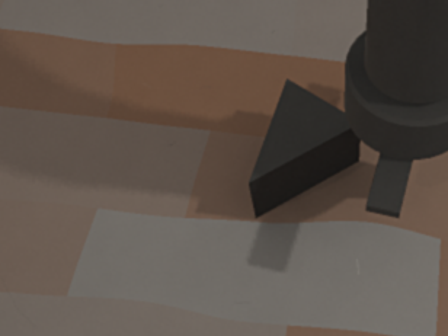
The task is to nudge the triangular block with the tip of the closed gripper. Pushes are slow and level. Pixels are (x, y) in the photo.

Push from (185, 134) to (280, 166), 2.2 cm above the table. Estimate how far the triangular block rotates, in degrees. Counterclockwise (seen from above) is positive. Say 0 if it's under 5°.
15
